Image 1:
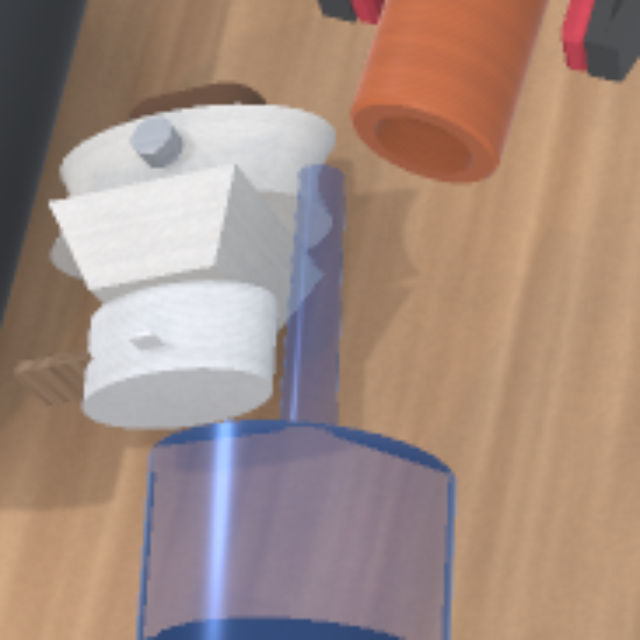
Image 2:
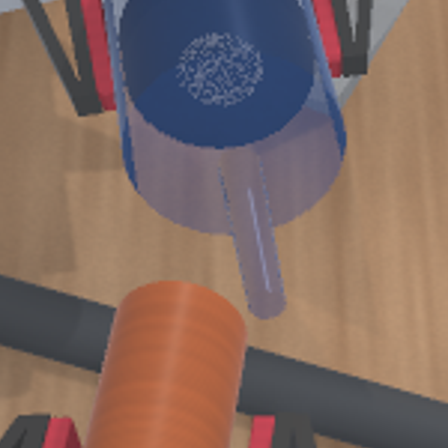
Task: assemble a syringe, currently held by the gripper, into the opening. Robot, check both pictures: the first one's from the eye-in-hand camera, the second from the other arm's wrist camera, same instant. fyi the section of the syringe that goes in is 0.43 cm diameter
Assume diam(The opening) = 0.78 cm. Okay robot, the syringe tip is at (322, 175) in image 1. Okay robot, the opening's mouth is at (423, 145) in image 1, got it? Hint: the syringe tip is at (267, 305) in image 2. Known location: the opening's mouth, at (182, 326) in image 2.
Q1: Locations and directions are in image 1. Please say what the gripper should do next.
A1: Swing the syringe's tail end 13° left and 4° to the far side, pivoting on its tip. Shift the syringe 6 mm right and 3 mm to the near side. Then slide it straight in.
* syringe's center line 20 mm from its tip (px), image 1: (308, 422)
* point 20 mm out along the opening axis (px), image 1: (349, 385)
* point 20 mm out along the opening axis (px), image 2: (210, 186)
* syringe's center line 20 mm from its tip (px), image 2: (240, 172)
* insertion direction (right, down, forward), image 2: [0.01, 0.76, -0.65]
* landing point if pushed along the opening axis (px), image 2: (262, 333)
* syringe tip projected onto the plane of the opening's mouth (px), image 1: (336, 130)
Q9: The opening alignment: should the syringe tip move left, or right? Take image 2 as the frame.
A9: left
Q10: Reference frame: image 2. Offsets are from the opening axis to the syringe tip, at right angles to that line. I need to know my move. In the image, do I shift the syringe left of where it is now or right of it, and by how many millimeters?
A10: Left of it, 7 mm
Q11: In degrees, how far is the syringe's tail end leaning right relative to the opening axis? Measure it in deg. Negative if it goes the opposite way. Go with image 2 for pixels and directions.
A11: -13
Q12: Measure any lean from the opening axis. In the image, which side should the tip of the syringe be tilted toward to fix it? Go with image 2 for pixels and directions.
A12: Left
